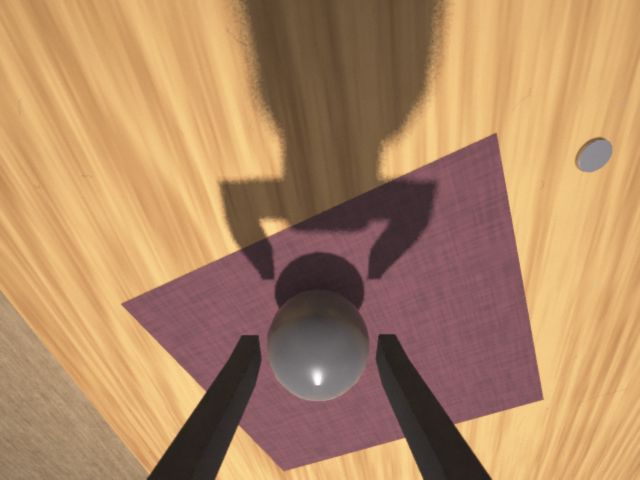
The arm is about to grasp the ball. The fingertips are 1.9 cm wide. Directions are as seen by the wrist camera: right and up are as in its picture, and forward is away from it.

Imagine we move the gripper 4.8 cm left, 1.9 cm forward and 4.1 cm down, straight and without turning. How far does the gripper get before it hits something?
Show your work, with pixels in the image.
Path of the gripper's tip: [318, 347] to [240, 400]
Height above the table: 5.1 cm to 5.0 cm
After 0.9 cm, a finger hits the ball at [363, 364].
Answer: About 0.9 cm

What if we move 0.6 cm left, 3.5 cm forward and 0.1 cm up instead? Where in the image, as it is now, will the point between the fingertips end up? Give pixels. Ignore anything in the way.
[310, 323]

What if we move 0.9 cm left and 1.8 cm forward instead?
[304, 335]

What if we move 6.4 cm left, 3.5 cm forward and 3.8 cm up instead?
[224, 270]

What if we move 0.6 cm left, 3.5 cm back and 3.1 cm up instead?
[304, 307]

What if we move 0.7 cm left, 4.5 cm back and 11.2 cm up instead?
[299, 91]

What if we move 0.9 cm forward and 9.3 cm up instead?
[318, 179]

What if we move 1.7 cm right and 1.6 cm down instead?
[349, 377]

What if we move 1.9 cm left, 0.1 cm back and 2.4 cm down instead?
[283, 393]
